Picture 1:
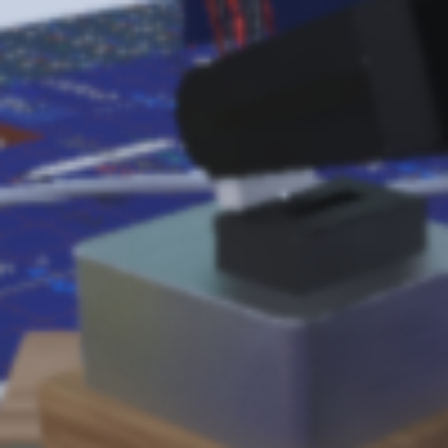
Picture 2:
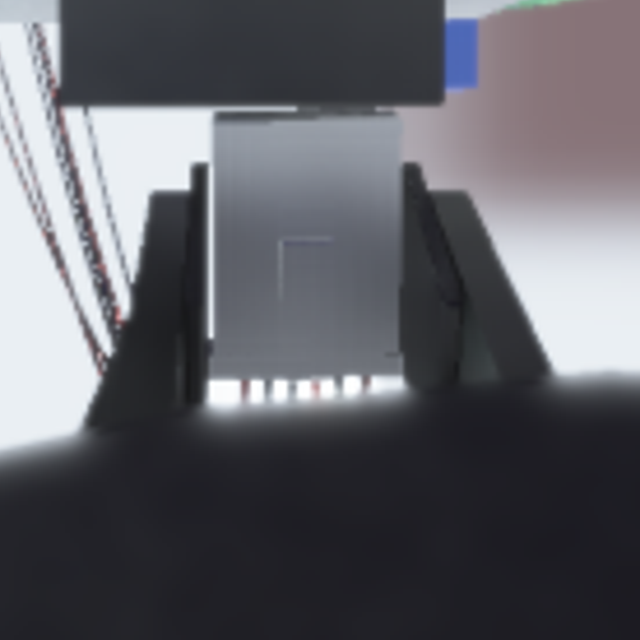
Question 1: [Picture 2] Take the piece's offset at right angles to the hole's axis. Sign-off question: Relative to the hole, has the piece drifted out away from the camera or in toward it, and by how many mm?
Out away from the camera, 6.8 mm
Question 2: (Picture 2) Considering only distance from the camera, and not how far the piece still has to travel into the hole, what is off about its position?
It is too far from the camera
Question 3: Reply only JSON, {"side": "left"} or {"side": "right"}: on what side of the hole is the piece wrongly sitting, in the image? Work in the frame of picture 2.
{"side": "right"}
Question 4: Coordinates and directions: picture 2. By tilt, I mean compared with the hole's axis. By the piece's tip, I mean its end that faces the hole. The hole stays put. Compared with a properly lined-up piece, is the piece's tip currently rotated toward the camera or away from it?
The tip is rotated 8° toward the camera.
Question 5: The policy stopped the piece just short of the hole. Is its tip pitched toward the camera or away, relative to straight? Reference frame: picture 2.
Its tip is pitched toward the camera.
